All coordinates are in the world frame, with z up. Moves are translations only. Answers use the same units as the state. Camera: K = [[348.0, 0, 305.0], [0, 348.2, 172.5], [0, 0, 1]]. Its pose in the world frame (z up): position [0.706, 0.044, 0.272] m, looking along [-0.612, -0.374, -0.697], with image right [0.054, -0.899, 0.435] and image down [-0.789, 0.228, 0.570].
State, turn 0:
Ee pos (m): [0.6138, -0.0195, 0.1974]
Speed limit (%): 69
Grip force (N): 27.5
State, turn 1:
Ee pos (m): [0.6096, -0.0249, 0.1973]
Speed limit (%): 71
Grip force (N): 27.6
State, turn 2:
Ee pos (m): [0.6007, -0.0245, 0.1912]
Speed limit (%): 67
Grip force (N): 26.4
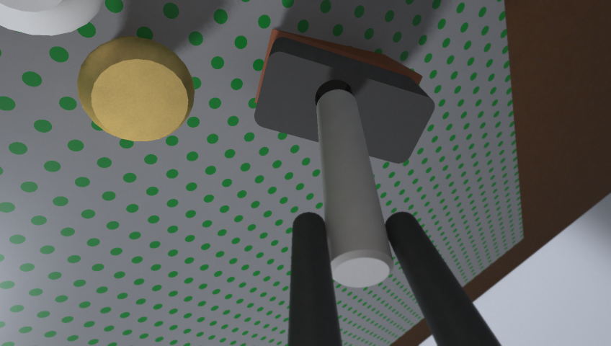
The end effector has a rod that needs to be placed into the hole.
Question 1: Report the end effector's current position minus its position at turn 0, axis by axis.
[-0.0131, -0.0050, -0.0062]
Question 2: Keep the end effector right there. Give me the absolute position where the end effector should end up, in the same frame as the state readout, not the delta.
[0.6007, -0.0245, 0.1912]
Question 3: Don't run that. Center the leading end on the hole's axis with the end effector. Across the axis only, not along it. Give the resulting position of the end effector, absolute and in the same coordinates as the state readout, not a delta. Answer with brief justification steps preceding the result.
Now at [0.6007, -0.0245, 0.1912]
Move by [0.0001, 0.0000, 0.0000]
x: 0.6007 + 0.0001 = 0.6008
y: -0.0245 + 0.0000 = -0.0245
z: 0.1912 + 0.0000 = 0.1912
=> [0.6008, -0.0245, 0.1912]
